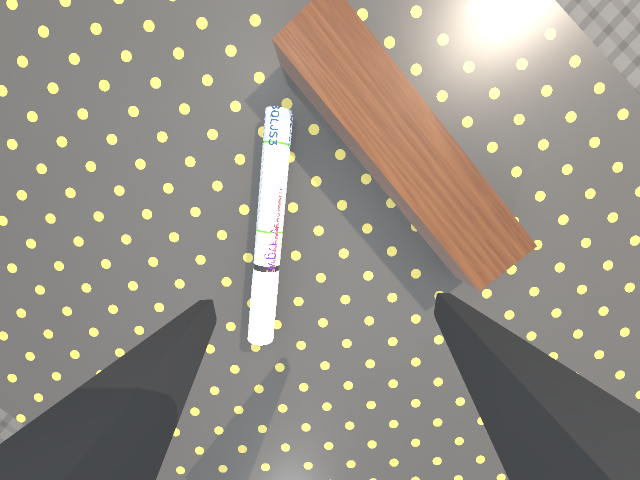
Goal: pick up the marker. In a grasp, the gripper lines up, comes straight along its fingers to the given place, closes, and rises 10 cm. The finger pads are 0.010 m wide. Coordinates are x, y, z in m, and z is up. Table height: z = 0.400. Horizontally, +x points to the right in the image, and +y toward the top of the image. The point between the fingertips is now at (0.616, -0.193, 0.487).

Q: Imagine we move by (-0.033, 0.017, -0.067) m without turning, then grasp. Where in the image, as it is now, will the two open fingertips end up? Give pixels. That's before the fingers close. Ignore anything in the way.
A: (198, 235) and (332, 231)

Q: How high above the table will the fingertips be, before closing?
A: 0.020 m

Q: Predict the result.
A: The fingers miss it, and close on air.

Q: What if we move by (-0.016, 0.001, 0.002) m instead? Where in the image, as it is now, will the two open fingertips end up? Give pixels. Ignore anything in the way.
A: (165, 309) and (390, 303)

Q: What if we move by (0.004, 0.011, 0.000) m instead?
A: (223, 278) and (447, 271)

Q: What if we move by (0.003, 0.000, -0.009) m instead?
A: (231, 300) and (433, 294)

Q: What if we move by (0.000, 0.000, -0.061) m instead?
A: (255, 267) and (391, 263)

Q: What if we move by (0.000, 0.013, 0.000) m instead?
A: (212, 272) and (437, 266)

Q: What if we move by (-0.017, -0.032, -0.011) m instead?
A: (185, 376) and (376, 371)

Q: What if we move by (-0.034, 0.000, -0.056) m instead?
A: (190, 269) and (330, 265)

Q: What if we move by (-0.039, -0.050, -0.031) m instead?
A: (164, 384) and (322, 380)
